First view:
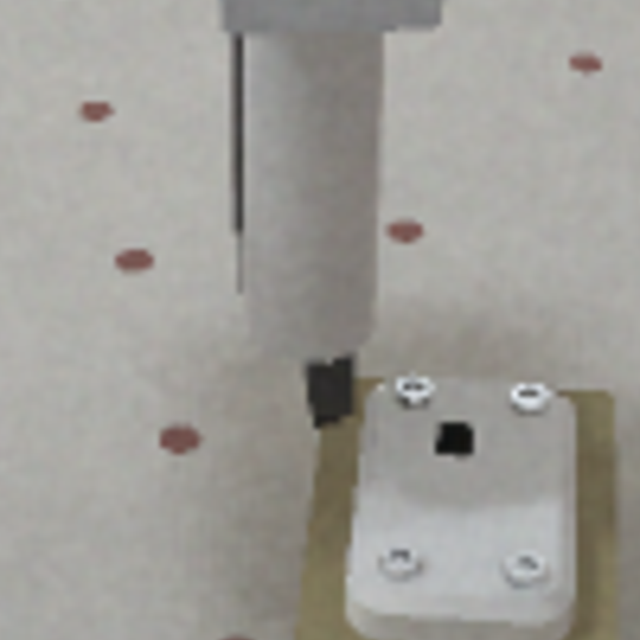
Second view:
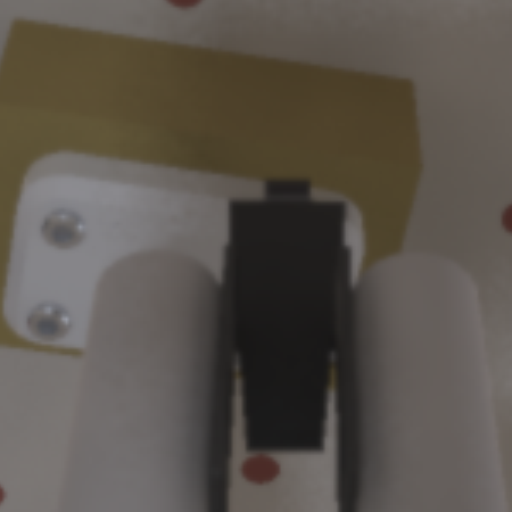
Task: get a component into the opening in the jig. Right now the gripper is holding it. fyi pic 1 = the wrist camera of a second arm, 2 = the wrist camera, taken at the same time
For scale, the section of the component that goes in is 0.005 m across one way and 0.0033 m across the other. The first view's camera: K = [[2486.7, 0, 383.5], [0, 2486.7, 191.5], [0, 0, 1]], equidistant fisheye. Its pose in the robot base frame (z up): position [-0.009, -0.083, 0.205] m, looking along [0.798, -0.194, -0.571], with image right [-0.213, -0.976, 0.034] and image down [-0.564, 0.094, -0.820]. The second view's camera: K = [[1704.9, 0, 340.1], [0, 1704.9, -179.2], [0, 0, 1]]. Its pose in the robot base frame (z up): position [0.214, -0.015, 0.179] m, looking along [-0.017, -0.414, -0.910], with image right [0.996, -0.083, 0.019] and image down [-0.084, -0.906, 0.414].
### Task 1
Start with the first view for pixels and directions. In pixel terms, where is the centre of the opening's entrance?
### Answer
[454, 439]
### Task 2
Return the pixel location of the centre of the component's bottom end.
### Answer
[326, 413]
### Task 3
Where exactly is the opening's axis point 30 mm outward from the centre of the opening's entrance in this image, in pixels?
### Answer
[469, 222]
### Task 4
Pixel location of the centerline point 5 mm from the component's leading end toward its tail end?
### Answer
[327, 379]
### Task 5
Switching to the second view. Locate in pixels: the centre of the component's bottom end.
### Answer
[287, 190]
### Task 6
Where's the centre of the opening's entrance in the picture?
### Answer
[245, 288]
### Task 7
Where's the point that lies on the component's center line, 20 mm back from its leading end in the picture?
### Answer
[286, 315]
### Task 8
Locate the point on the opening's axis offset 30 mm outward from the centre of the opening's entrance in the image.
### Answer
[235, 491]
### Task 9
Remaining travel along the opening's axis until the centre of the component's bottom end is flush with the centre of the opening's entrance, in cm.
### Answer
0.07 cm
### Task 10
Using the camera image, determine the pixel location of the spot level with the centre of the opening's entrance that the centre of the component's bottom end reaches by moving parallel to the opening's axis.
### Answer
[287, 186]
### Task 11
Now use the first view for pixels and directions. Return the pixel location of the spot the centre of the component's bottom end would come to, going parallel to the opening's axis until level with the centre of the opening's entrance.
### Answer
[326, 418]
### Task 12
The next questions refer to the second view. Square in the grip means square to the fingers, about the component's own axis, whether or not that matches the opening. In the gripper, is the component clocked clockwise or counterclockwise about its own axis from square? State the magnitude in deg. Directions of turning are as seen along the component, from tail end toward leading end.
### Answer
0 degrees
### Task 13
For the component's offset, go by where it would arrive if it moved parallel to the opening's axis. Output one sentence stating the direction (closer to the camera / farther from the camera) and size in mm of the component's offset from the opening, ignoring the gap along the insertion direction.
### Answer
The component is 14.1 mm closer to the camera.
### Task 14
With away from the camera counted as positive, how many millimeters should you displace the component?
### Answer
14.1 mm
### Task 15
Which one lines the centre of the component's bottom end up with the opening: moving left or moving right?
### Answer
Left
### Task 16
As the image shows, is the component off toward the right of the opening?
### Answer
Yes
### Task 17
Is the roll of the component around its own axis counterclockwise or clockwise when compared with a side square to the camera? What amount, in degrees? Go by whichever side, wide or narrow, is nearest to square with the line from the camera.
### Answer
0 degrees
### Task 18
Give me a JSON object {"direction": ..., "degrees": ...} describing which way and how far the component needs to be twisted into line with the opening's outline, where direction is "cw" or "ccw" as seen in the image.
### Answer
{"direction": "cw", "degrees": 9}
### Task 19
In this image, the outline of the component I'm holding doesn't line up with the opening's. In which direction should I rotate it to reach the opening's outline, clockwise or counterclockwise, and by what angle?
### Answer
Clockwise, 9°.
